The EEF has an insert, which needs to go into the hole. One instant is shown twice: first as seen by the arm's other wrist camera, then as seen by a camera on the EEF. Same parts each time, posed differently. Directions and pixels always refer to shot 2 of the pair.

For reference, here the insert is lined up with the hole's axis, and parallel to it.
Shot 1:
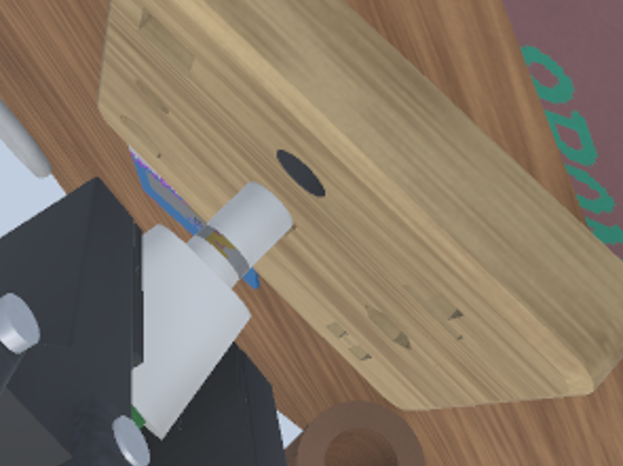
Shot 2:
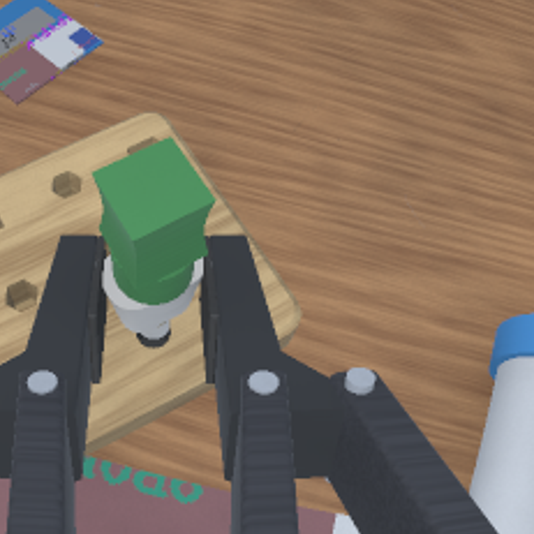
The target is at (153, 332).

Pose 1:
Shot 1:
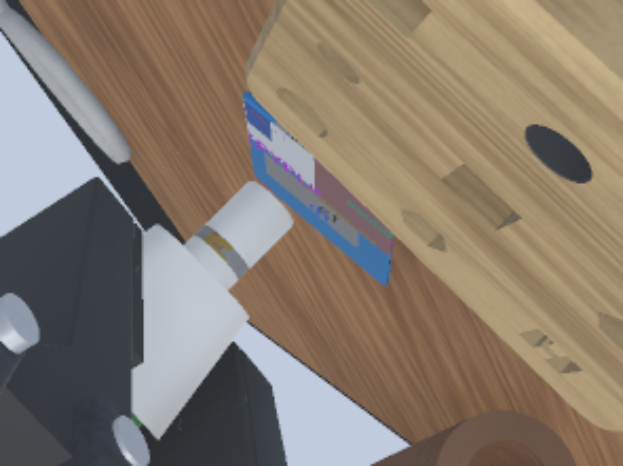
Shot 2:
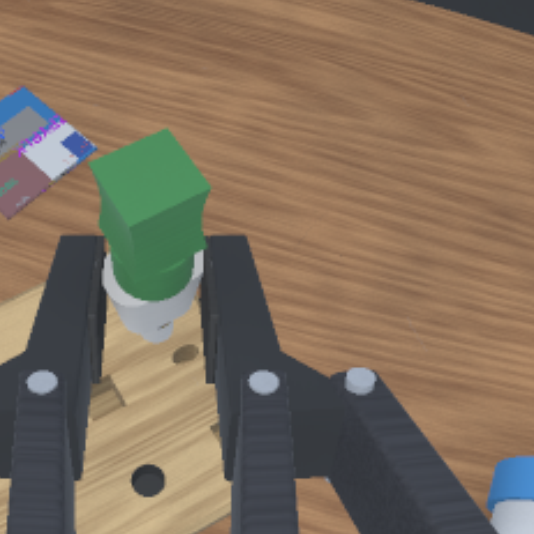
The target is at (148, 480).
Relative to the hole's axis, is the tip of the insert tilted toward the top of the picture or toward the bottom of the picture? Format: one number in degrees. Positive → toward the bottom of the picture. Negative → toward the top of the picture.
2
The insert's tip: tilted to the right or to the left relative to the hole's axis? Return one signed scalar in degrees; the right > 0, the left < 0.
1
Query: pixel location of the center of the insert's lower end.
(156, 328)
